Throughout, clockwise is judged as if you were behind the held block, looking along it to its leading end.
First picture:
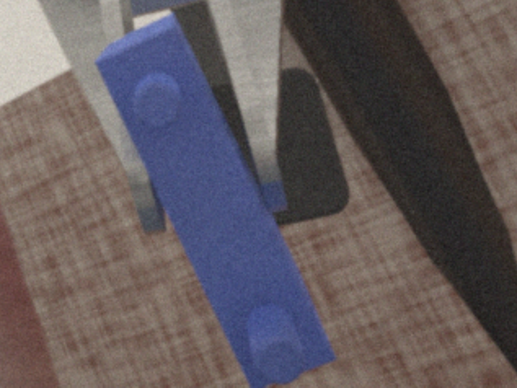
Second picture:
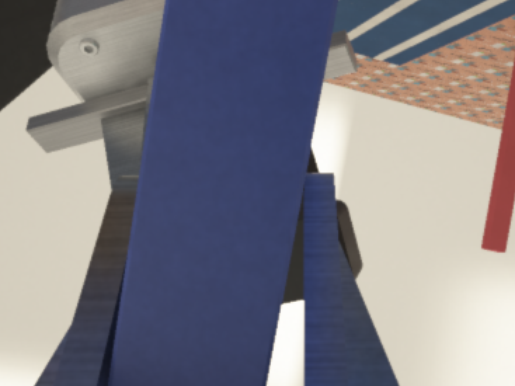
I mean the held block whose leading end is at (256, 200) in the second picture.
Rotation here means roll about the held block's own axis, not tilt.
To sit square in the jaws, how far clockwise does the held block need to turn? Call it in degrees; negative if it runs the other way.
-11
